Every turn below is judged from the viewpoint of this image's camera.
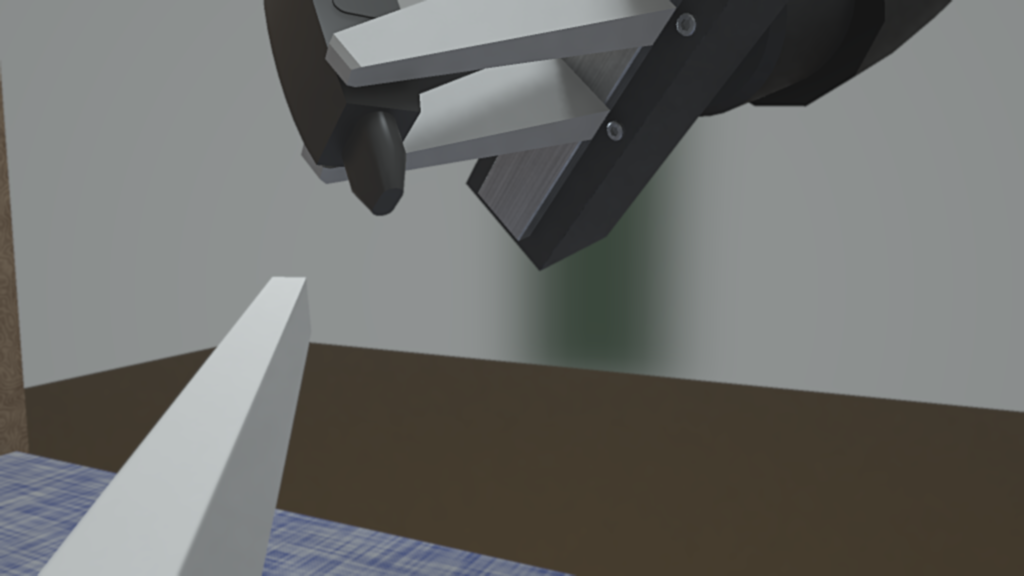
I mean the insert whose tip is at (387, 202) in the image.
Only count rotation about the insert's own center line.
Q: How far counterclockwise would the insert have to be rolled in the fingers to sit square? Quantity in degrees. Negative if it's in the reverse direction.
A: 6
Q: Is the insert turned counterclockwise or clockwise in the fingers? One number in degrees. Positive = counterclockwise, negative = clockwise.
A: -6
